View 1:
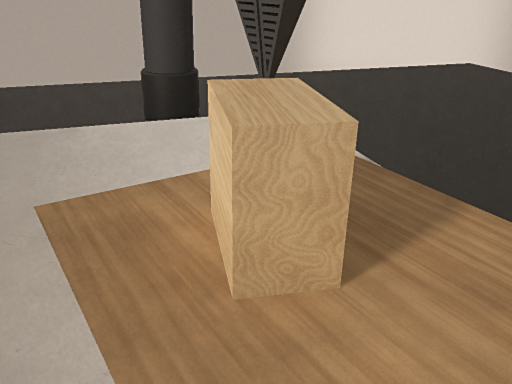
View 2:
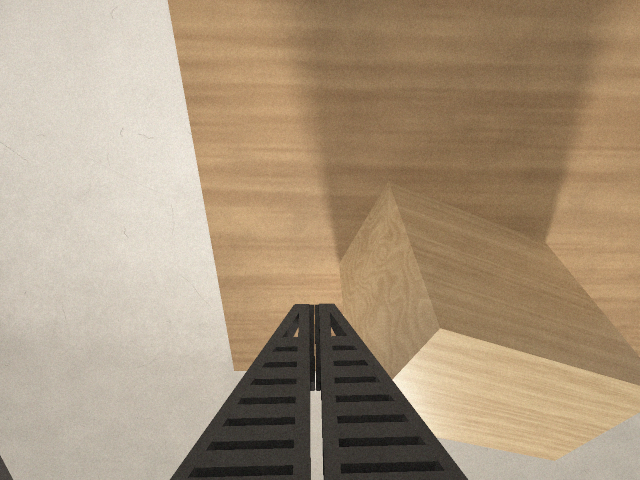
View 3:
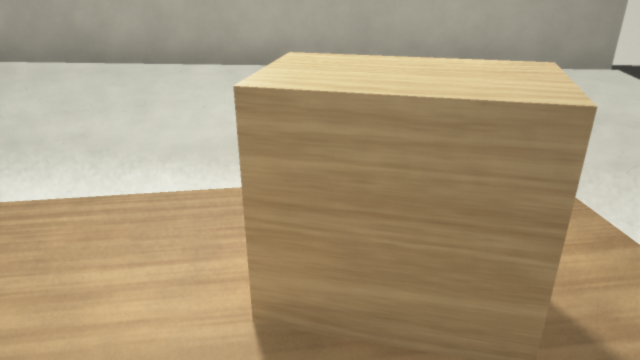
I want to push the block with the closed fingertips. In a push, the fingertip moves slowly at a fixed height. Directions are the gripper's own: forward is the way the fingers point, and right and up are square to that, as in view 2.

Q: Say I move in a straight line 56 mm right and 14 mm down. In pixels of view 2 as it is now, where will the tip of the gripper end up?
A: (481, 334)

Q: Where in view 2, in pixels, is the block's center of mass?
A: (467, 314)

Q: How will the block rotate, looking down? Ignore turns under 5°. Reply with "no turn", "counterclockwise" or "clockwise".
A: clockwise

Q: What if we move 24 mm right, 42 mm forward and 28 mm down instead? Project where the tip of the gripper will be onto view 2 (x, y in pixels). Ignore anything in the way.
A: (368, 281)

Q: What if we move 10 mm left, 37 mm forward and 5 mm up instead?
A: (287, 229)

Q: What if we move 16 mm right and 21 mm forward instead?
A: (359, 264)

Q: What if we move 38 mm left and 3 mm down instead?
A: (195, 317)
